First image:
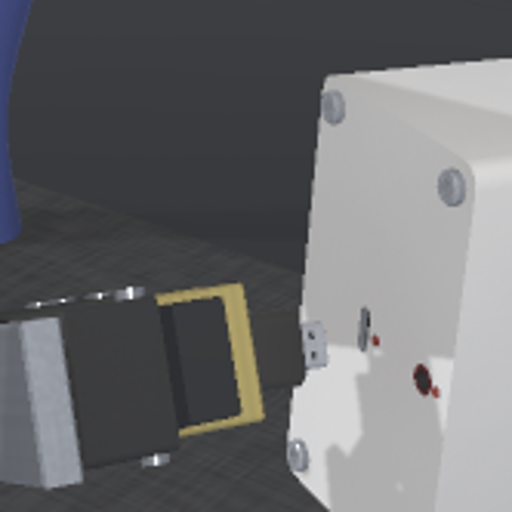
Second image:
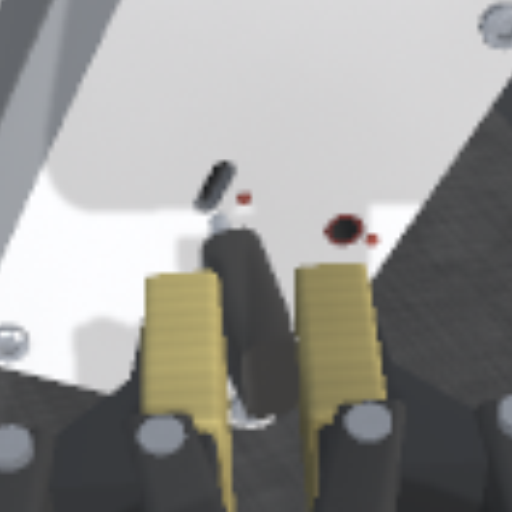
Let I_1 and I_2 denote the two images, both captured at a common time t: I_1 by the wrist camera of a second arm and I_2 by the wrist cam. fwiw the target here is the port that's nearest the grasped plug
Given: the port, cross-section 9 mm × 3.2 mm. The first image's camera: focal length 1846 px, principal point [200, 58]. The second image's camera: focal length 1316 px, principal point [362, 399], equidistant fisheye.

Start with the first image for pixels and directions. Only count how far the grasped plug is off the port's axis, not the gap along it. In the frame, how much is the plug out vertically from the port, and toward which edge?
1.3 mm, toward the bottom edge

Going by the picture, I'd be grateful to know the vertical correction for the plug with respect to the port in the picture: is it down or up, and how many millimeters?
Up, 1.3 mm

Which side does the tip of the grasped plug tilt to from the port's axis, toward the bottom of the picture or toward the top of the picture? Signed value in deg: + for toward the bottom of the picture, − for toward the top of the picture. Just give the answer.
2

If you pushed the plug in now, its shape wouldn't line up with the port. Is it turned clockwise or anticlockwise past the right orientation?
It's turned anticlockwise past it.

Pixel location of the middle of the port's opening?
[364, 329]

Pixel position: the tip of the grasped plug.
[323, 343]

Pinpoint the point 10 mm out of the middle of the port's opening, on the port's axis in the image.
[316, 337]

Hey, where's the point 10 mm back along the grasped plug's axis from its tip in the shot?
[278, 349]

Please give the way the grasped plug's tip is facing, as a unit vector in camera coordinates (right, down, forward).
[0.83, -0.02, 0.56]

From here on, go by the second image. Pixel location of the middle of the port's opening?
[214, 187]

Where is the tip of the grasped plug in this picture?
[219, 237]

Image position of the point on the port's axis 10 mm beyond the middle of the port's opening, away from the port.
[220, 236]

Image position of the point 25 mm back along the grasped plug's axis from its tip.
[266, 368]

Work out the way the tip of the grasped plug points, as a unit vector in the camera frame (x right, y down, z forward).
[-0.29, -0.68, 0.67]

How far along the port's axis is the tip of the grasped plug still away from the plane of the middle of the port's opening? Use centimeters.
0.88 cm

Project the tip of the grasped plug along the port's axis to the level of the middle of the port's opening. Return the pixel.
[214, 195]

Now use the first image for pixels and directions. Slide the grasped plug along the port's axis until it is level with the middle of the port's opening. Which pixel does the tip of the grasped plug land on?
[364, 336]
